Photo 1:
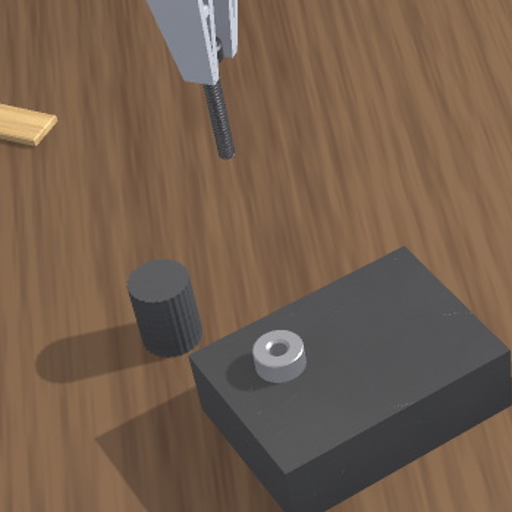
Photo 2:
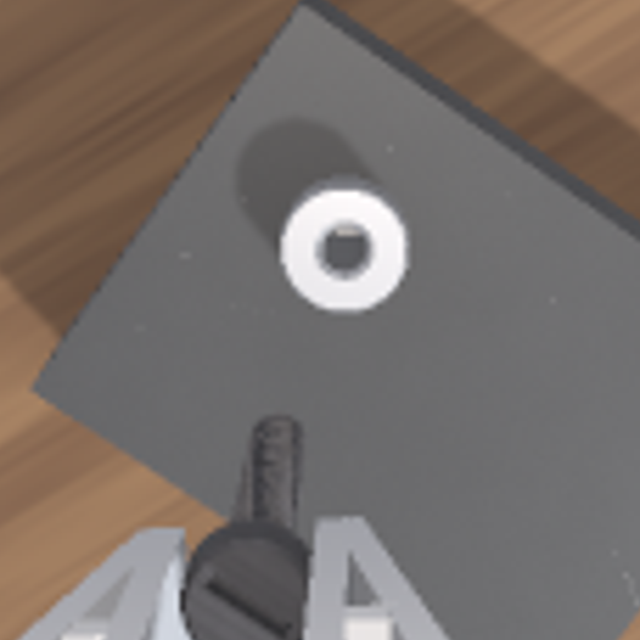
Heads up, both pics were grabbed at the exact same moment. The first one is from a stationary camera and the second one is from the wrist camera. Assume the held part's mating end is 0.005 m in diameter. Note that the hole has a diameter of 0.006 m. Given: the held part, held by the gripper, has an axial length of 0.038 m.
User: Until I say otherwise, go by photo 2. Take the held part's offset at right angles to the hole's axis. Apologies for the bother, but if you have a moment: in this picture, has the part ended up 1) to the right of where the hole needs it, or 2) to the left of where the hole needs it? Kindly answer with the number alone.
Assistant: 2
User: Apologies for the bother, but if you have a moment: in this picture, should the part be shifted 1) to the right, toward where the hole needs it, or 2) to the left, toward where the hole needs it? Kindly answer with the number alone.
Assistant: 1
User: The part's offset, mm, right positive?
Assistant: -4.5 mm
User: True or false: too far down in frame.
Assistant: False
